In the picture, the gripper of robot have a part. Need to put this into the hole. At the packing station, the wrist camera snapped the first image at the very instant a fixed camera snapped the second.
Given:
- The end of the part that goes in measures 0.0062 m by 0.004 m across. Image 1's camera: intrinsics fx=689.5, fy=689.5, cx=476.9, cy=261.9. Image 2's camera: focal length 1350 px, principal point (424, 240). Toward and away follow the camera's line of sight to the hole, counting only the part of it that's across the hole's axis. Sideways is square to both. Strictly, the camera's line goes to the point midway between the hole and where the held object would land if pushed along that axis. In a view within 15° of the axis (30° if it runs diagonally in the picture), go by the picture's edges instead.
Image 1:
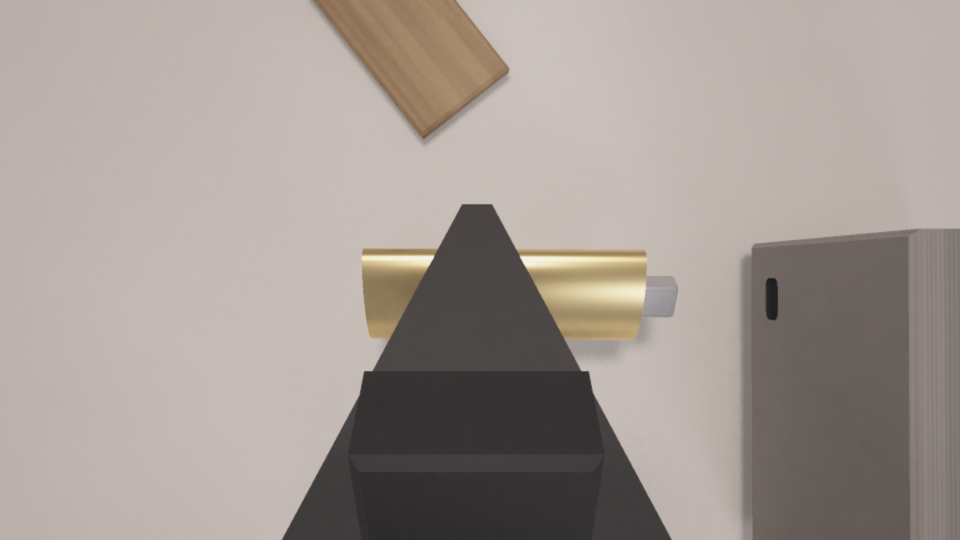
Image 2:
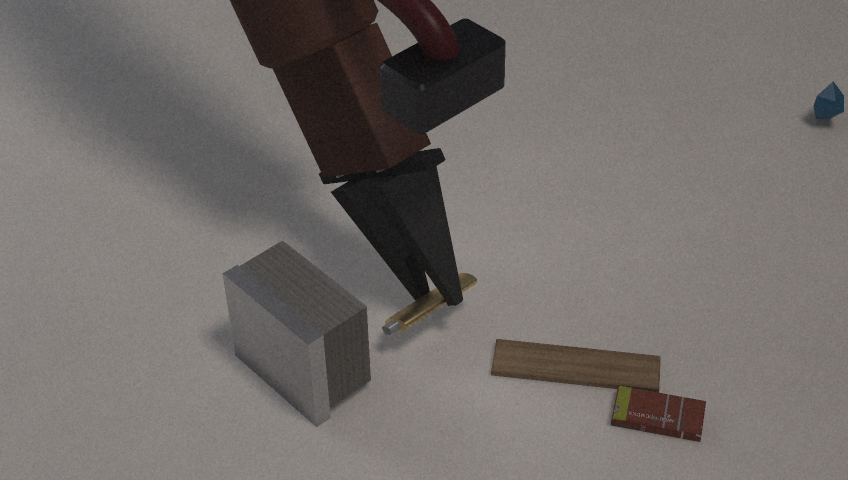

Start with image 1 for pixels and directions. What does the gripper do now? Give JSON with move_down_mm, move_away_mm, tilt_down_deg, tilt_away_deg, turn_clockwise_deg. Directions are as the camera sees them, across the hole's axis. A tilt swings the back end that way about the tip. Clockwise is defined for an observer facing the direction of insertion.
{"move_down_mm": 0.4, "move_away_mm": 2.7, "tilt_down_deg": 0, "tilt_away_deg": -1, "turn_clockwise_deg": -34}
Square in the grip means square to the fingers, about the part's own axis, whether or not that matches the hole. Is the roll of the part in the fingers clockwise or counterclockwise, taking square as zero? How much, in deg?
1.4° counterclockwise
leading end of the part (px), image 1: (672, 296)
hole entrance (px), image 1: (771, 298)
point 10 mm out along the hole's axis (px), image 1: (709, 298)
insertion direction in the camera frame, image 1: [1.00, 0.00, 0.00]
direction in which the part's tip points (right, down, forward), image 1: [1.00, 0.01, -0.01]
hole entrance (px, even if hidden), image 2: (357, 353)
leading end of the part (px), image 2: (386, 330)
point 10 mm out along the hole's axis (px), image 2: (374, 342)
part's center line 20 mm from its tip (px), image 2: (420, 309)
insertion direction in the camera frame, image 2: [-0.73, 0.47, -0.50]
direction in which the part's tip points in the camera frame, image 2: [-0.74, 0.45, -0.50]
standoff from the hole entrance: 17 mm
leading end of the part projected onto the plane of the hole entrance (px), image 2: (357, 350)
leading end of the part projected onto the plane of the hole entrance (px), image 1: (778, 296)
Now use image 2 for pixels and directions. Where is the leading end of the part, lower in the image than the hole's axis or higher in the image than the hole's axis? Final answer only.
higher
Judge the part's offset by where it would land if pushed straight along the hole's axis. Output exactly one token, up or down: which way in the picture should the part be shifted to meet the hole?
down
